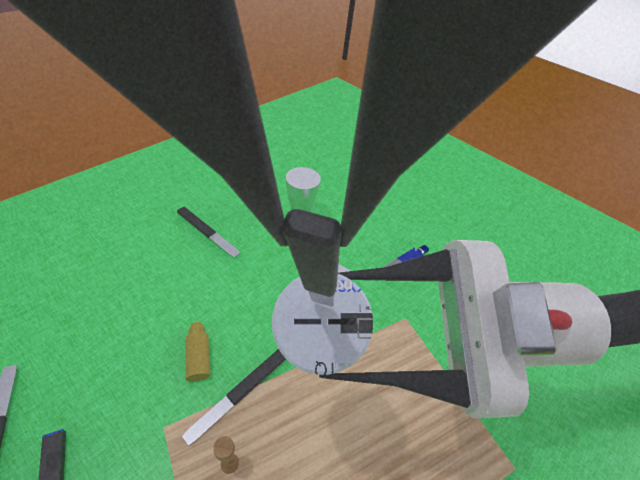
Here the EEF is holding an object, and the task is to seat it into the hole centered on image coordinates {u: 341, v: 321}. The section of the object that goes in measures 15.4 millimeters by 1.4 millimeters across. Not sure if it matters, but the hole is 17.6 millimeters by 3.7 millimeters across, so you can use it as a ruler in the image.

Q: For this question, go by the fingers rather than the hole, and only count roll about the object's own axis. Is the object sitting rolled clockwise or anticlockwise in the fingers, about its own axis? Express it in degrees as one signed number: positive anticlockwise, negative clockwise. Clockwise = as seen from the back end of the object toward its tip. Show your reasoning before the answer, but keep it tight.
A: Across its tip, its midline runs from (313, 301) to (331, 306)
Square in the fingers, that would run from (313, 303) to (332, 303)
So it's rolled about 16° clockwise
So: -16
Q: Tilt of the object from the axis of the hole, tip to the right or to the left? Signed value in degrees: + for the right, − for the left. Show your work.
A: Tip at (322, 303)
50 mm back along its center line: (320, 290)
If it were straight, that would be at (323, 289)
The difference has a component of 2.9 px to the left
At about 1.81 px/mm, that's 2.9 / 1.81 = 1.6 mm
Its back end leans asin(1.6 / 50) = 2° that way, so its tip points to the right
So: 2
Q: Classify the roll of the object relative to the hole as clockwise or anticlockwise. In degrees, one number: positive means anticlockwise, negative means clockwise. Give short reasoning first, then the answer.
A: Across its tip, its midline runs from (313, 301) to (331, 306)
Matched to the hole, that would run from (313, 303) to (332, 303)
So it's rolled about 16° clockwise
So: -16
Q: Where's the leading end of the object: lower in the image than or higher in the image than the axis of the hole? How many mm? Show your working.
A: Tip at (322, 303), hole at (341, 321)
Gap along the axis ≈ 3.1 mm
Pushed straight in, it lands at (322, 304)
Its miss has a component of 17.3 px toward the top of the picture
Scale that way ≈ 1.48 px/mm
Offset = 17.3 / 1.48 = 11.7 mm
So: 11.7 mm higher
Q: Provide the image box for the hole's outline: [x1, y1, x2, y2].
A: [328, 318, 354, 324]
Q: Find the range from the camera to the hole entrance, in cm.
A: 25.5 cm
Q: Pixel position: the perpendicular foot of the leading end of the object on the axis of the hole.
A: (341, 321)
